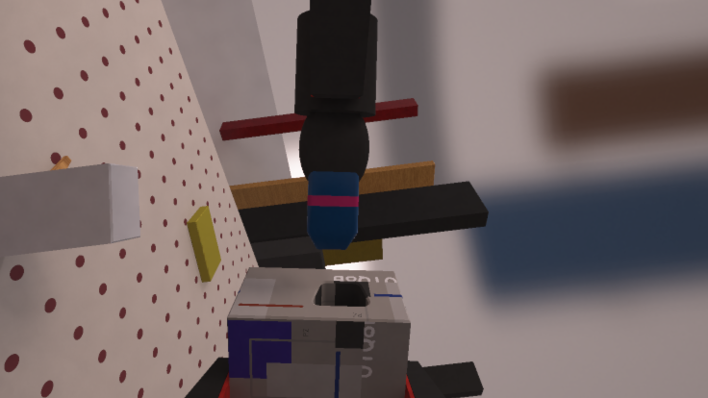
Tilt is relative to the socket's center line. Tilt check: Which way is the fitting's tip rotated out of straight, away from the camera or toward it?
The tip is rotated 13° toward the camera.

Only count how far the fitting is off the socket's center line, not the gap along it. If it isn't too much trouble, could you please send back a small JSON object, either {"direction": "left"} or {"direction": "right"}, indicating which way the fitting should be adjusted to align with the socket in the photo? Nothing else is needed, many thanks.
{"direction": "right"}
